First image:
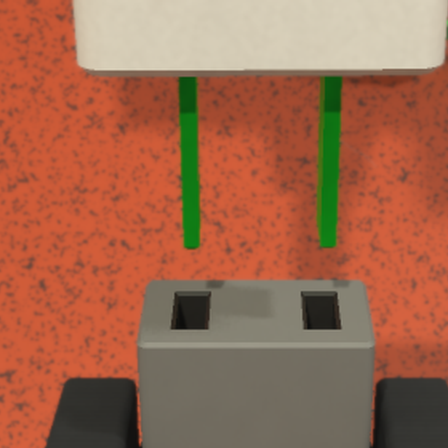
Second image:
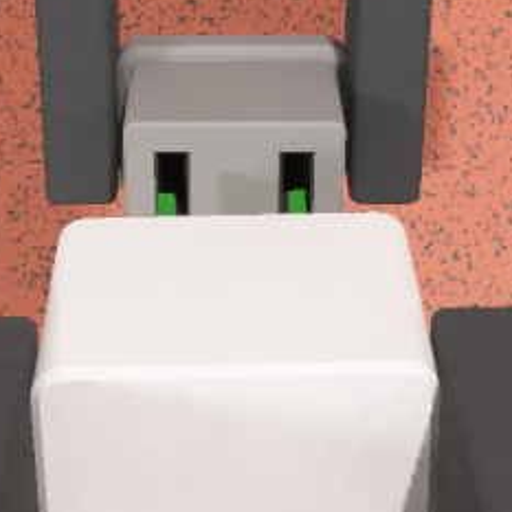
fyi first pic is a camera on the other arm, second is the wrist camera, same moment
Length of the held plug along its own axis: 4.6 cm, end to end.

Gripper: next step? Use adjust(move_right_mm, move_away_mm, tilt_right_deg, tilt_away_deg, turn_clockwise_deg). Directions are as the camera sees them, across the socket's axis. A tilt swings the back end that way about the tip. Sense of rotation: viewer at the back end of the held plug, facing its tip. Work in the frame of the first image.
adjust(-0.3, 0.2, 0, 0, 1)
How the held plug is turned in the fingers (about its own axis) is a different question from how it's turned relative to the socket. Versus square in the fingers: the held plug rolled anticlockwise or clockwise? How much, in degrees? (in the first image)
0.0°
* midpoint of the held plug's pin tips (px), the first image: (259, 237)
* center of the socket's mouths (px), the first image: (255, 309)
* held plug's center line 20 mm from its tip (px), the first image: (259, 23)
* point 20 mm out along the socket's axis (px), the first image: (255, 109)
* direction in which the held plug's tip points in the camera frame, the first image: [0.00, 0.85, 0.52]
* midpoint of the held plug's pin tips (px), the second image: (231, 219)
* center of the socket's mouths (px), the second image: (234, 190)
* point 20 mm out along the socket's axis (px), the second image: (236, 276)
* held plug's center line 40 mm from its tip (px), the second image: (235, 429)
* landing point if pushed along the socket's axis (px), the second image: (231, 188)
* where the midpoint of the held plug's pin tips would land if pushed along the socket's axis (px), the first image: (259, 310)
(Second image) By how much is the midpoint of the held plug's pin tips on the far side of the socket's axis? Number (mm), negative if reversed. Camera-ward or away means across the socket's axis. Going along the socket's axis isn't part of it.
0
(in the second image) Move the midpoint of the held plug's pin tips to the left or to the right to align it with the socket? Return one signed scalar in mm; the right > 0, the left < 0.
0
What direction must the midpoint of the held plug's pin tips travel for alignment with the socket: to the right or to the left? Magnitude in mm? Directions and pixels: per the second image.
0 mm
